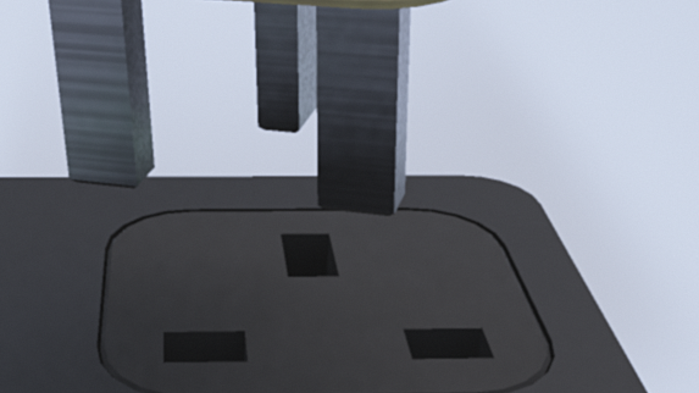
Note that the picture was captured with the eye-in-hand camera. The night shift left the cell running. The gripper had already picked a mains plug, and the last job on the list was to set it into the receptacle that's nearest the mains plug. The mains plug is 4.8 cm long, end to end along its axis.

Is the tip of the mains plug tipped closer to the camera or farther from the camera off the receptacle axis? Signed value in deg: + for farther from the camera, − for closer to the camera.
-1
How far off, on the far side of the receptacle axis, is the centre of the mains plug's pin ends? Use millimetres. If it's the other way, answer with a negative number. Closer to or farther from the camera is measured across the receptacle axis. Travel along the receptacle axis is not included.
-1
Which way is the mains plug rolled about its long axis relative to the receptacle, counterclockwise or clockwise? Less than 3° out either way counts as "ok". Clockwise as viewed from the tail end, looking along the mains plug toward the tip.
Clockwise
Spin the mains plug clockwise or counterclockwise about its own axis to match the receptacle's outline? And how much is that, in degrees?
Counterclockwise, 21°
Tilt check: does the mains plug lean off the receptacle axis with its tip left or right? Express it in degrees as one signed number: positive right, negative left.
3
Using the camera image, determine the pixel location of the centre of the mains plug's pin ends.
[267, 148]
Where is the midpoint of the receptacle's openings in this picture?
[316, 291]
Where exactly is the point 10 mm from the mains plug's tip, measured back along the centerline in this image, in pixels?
[264, 39]
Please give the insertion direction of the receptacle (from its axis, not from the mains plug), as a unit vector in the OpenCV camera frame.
[-0.02, 0.85, 0.53]
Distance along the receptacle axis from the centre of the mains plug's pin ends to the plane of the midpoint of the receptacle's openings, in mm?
15 mm
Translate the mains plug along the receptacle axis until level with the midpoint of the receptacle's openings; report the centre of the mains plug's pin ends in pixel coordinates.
[262, 292]
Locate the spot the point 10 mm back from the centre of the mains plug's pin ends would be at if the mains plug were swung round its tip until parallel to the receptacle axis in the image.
[270, 40]
